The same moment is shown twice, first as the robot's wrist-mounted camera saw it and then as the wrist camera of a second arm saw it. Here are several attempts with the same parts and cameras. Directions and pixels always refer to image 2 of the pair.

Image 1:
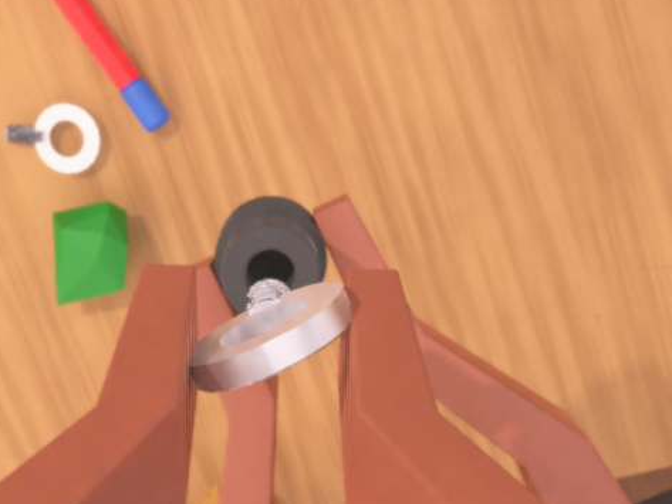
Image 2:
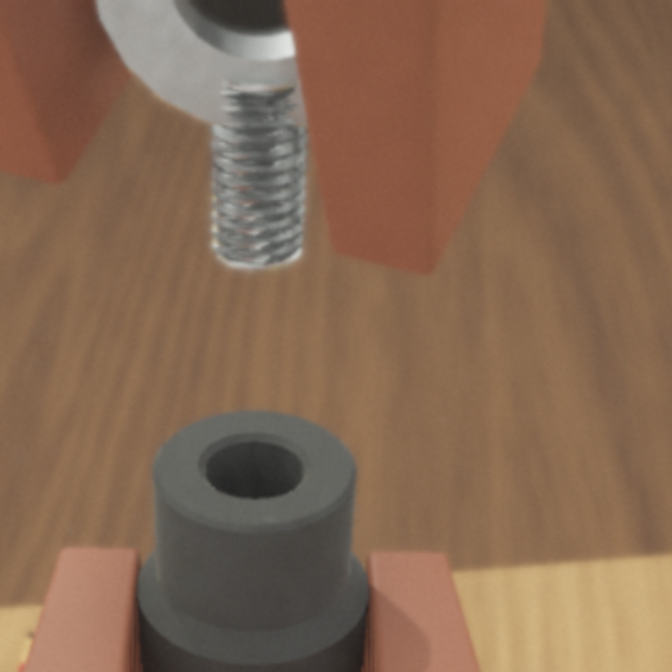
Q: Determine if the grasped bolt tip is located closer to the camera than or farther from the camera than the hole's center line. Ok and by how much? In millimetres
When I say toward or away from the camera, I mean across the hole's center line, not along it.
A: 0 mm
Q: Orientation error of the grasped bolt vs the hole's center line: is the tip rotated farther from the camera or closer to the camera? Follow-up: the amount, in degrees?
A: 0 degrees

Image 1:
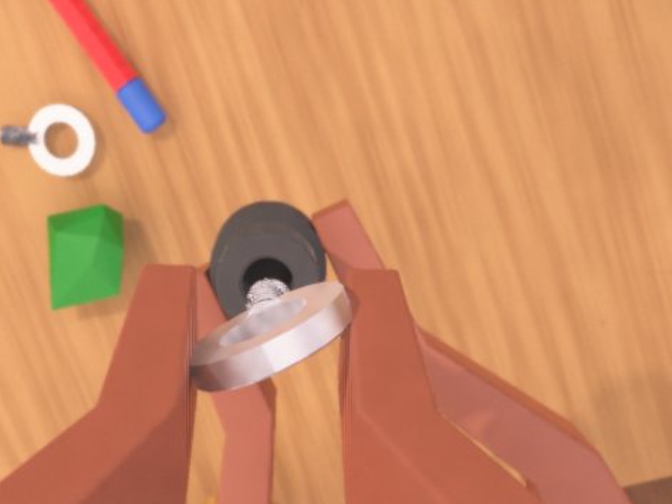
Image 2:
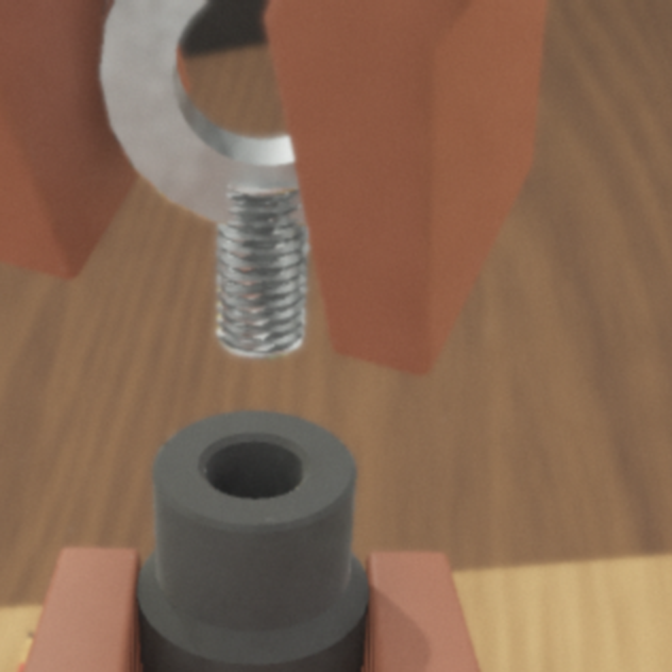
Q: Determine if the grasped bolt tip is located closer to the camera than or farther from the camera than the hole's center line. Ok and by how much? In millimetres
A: 0 mm
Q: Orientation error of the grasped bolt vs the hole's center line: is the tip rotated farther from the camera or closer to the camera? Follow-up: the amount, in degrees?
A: 0 degrees

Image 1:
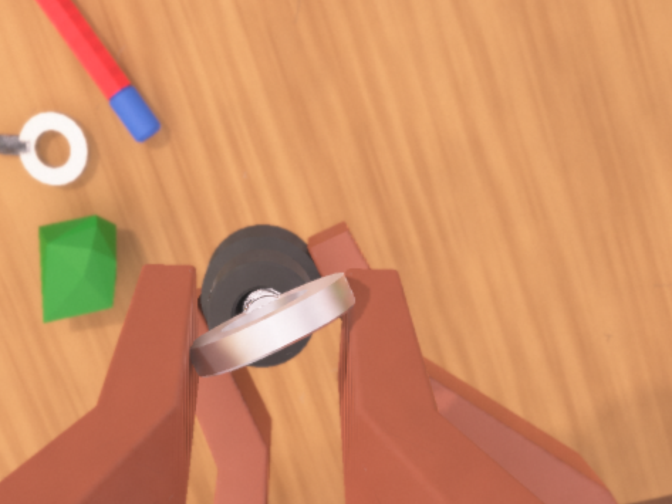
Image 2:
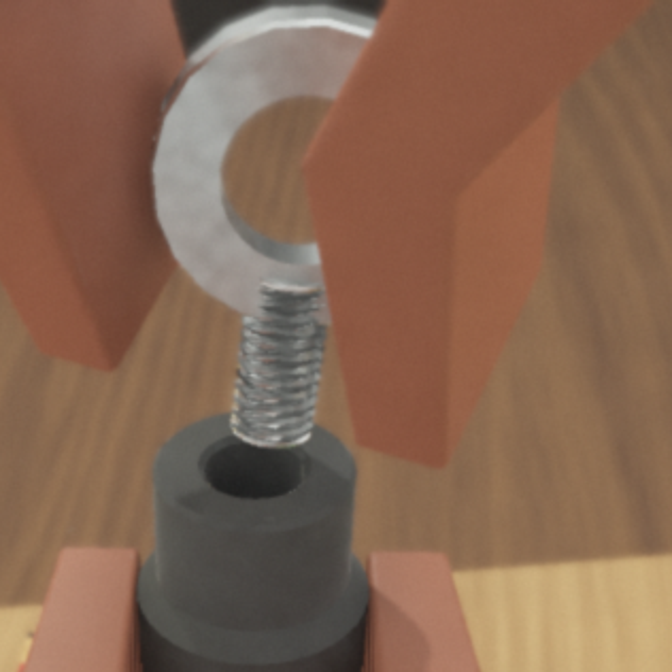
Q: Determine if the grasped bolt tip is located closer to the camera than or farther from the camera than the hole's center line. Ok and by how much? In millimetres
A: 1 mm farther
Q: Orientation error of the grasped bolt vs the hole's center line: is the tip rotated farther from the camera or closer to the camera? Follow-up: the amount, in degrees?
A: 7 degrees closer

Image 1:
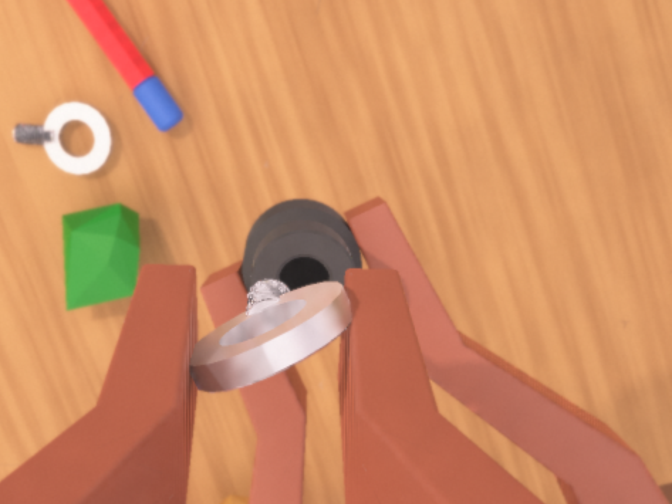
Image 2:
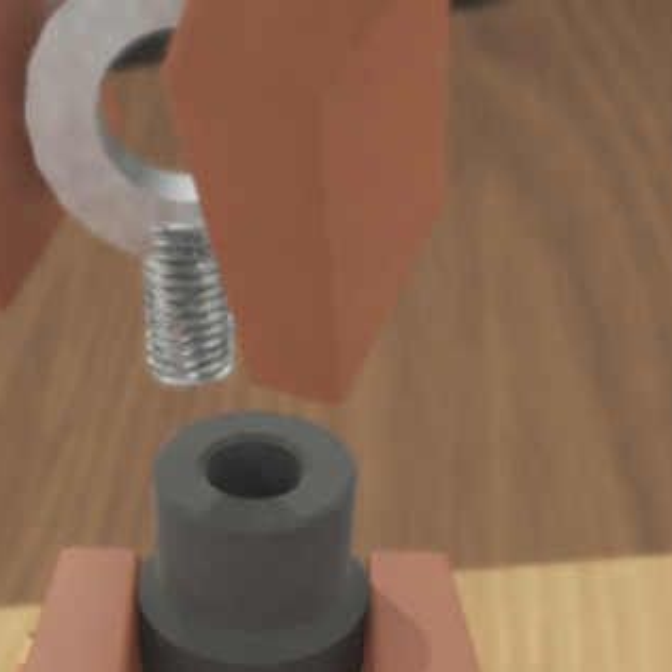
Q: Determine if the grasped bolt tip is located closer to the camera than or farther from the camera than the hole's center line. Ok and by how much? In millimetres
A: 1 mm farther
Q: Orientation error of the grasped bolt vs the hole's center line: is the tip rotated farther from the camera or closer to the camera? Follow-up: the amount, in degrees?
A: 0 degrees

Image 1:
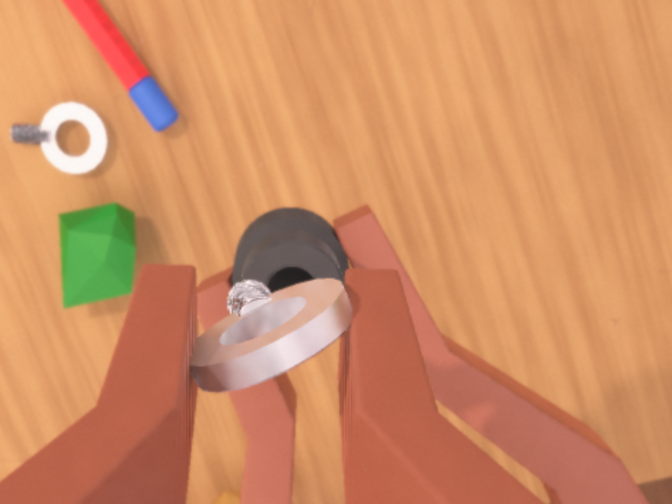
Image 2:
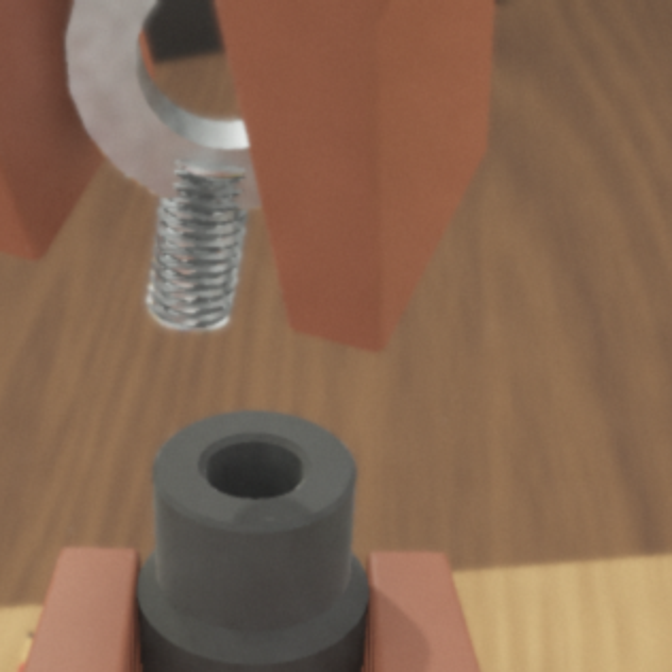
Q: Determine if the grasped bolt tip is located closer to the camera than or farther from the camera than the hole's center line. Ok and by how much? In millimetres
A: 4 mm farther
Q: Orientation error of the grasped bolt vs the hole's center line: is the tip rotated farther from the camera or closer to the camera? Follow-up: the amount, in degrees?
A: 2 degrees farther

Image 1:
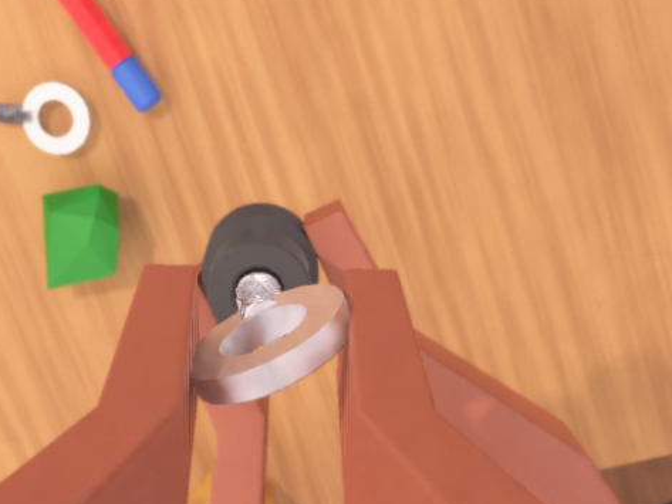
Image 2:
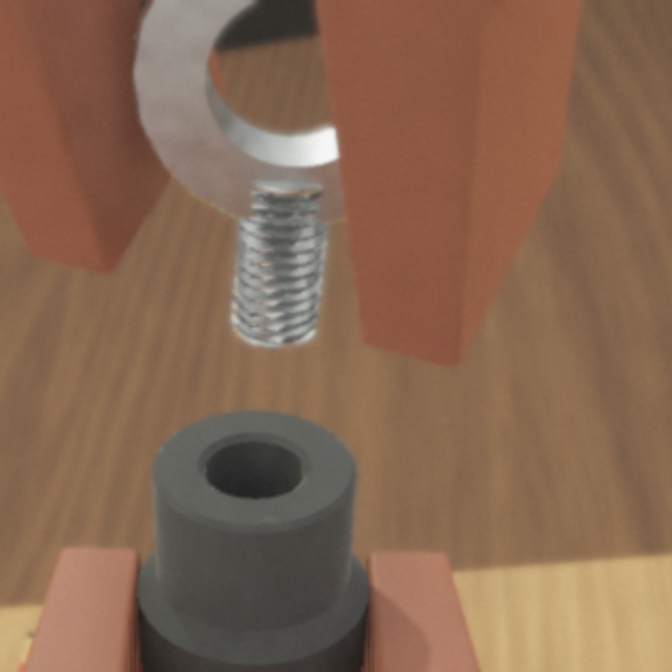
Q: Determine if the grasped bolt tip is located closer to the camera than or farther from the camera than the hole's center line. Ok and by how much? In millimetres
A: 2 mm farther
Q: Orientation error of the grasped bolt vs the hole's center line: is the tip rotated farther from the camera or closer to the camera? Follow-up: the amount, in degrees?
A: 4 degrees farther
